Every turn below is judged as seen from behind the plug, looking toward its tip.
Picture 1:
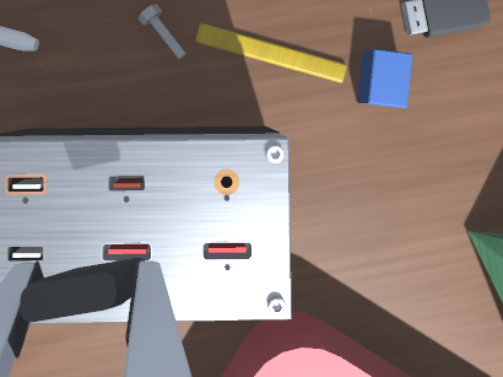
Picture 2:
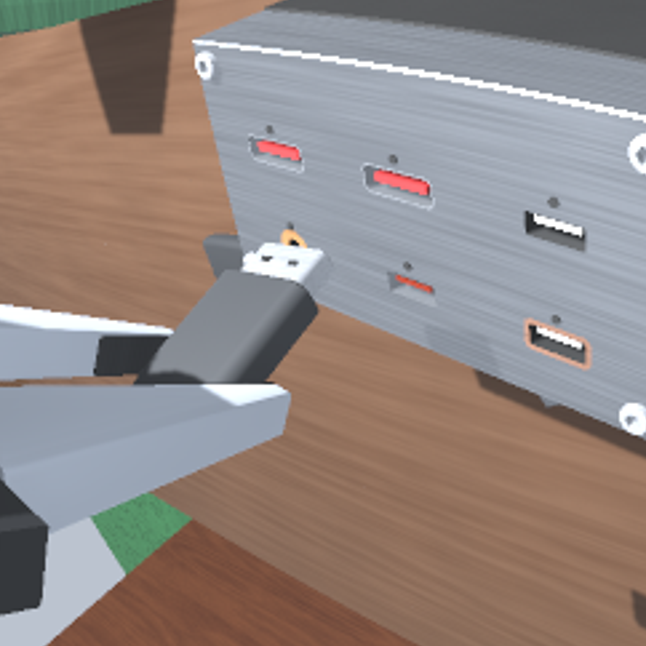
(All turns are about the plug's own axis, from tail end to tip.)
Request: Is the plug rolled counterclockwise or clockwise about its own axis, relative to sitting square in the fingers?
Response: counterclockwise

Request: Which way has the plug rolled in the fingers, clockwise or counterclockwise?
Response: counterclockwise

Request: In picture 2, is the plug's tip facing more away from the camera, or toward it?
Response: away
